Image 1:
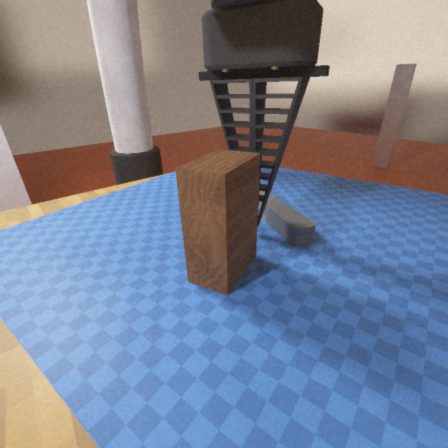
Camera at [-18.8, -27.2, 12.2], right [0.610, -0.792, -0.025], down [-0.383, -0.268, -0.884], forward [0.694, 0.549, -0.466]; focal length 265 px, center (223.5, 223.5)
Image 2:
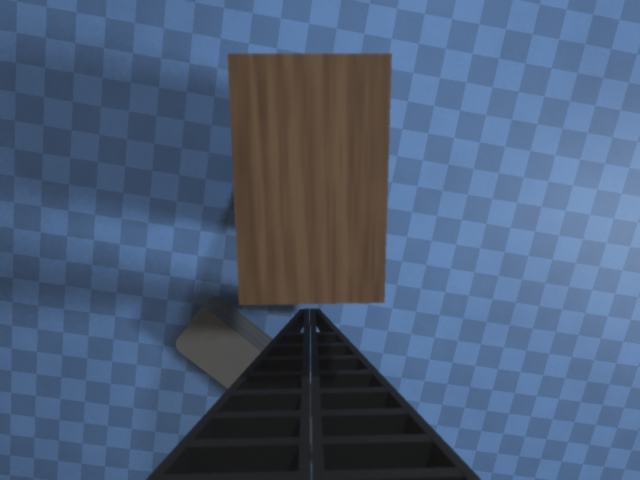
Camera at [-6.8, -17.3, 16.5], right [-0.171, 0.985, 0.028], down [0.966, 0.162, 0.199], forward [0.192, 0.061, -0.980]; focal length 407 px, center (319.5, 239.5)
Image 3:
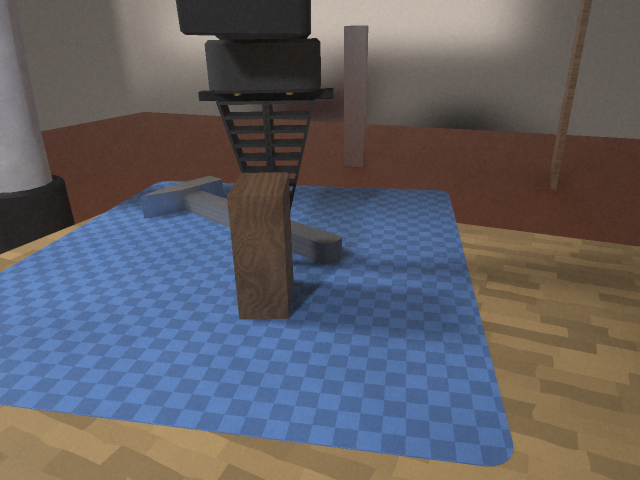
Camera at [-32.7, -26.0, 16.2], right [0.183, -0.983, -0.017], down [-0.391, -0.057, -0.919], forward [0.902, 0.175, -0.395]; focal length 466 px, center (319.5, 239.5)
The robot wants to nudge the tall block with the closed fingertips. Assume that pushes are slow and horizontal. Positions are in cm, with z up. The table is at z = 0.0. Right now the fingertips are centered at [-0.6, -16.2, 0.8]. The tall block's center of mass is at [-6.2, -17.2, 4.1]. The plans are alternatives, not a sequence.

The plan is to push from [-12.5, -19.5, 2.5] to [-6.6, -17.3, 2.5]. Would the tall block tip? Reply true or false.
false

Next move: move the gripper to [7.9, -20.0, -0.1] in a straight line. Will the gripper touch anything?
Yes.
